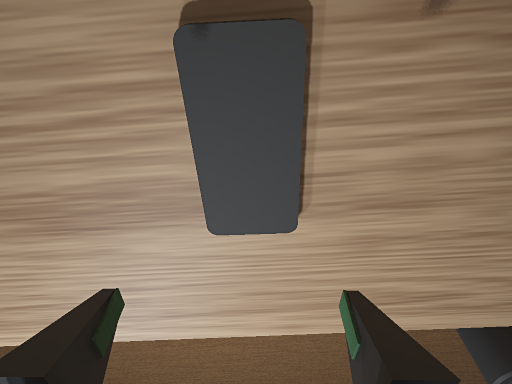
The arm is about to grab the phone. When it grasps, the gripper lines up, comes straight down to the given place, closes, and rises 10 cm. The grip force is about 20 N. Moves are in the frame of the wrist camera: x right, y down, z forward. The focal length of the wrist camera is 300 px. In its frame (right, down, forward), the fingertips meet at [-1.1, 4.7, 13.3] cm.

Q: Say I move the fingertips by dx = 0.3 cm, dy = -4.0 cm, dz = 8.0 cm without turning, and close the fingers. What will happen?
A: It's held firmly, and lifts cleanly.

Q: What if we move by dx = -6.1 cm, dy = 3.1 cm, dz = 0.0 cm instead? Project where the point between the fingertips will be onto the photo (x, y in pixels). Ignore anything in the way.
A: [93, 366]

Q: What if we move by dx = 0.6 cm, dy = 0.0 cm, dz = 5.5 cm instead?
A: [248, 266]

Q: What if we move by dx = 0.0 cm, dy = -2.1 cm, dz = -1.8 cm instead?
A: [227, 260]

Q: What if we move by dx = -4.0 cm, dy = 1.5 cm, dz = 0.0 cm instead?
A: [141, 330]

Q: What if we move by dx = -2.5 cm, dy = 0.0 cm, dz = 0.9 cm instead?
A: [179, 290]

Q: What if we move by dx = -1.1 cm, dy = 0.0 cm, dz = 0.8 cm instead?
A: [209, 291]

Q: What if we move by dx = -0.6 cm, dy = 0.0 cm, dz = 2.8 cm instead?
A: [224, 278]

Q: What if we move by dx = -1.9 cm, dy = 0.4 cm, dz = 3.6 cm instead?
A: [202, 281]
